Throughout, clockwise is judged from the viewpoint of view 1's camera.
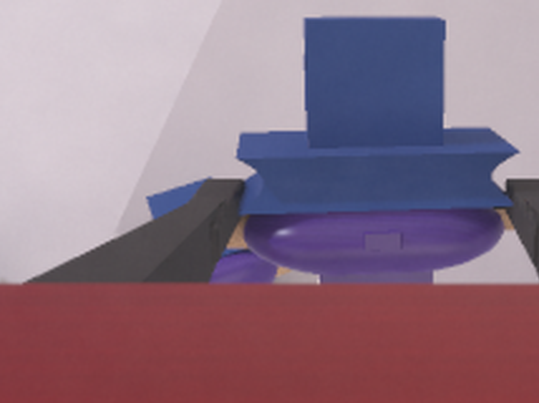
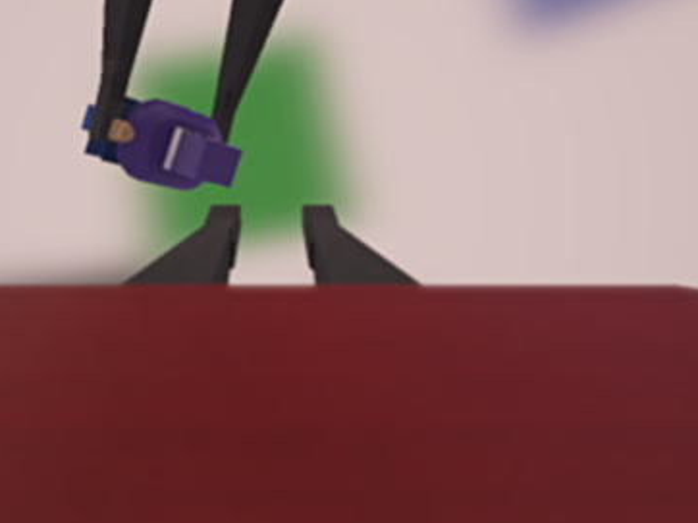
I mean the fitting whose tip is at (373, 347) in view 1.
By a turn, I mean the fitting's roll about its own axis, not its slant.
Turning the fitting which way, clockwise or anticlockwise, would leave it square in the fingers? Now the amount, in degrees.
6.5 deg clockwise

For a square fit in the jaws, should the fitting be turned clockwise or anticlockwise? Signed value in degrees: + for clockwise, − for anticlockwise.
6.5
